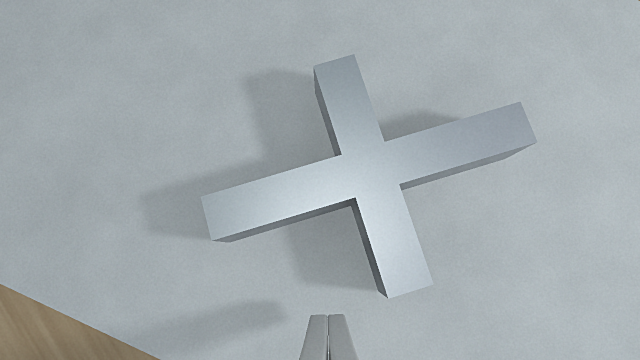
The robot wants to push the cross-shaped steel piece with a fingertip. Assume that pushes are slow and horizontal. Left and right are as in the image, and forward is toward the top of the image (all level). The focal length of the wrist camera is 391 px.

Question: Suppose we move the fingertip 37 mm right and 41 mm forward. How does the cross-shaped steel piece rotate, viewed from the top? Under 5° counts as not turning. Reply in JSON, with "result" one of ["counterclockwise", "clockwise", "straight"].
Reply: {"result": "counterclockwise"}

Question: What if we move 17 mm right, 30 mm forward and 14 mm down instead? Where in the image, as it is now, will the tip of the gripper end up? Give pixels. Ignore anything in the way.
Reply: (366, 249)

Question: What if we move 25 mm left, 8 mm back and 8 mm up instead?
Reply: (262, 351)

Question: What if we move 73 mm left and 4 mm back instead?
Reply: (145, 335)

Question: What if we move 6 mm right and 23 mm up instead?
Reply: (346, 337)

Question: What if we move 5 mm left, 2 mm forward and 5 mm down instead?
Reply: (316, 317)

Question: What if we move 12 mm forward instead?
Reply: (327, 295)
